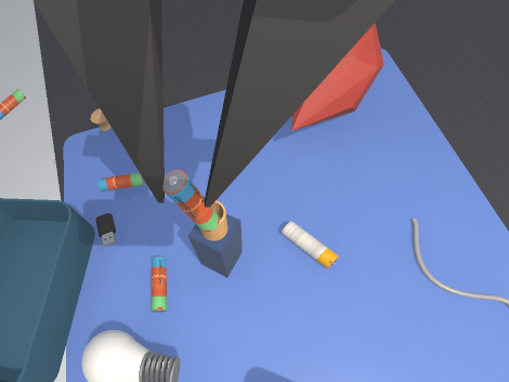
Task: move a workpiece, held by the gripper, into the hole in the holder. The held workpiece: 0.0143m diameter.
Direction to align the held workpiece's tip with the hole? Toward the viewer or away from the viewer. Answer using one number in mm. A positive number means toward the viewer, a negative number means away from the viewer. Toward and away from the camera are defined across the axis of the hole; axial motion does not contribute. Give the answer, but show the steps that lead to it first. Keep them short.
Tip at (209, 221), hole at (210, 213)
Gap along the axis ≈ 3.0 mm
Pushed straight in, it lands at (209, 223)
Its miss has a component of 10.3 px toward the viewer
Scale that way ≈ 1.36 px/mm
Offset = 10.3 / 1.36 = 7.6 mm
Answer: -7.6
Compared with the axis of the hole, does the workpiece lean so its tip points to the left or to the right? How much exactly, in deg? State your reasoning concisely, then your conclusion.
Tip at (209, 221)
50 mm back along its center line: (173, 181)
If it were straight, that would be at (197, 178)
The difference has a component of 23.8 px to the left
At about 2.01 px/mm, that's 23.8 / 2.01 = 11.8 mm
Its tail end leans asin(11.8 / 50) = 14° that way, so its tip points to the right
Answer: Right, 14°
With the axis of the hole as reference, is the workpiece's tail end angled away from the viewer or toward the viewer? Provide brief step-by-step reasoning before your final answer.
Tip at (209, 221)
50 mm back along its center line: (173, 181)
If it were straight, that would be at (197, 178)
The difference has a component of 4.9 px away from the viewer
At about 1.68 px/mm, that's 4.9 / 1.68 = 2.9 mm
Its tail end leans asin(2.9 / 50) = 3° that way, so its tip points toward the viewer
Answer: Away
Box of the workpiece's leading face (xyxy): [198, 211, 219, 232]
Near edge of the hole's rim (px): (213, 224)
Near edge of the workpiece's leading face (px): (211, 231)
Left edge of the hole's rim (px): (197, 216)
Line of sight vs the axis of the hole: 28°
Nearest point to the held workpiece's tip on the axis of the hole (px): (209, 210)
